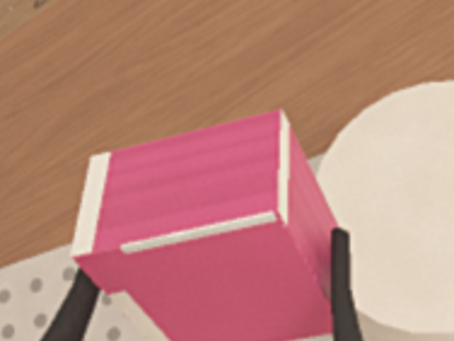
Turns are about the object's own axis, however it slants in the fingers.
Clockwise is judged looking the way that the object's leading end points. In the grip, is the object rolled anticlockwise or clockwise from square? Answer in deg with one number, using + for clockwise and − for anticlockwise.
-18

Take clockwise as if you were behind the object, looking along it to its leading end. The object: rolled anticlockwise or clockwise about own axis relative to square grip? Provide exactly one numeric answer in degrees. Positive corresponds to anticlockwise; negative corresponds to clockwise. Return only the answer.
18

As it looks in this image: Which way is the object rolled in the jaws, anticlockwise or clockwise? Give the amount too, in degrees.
Anticlockwise, 18 degrees
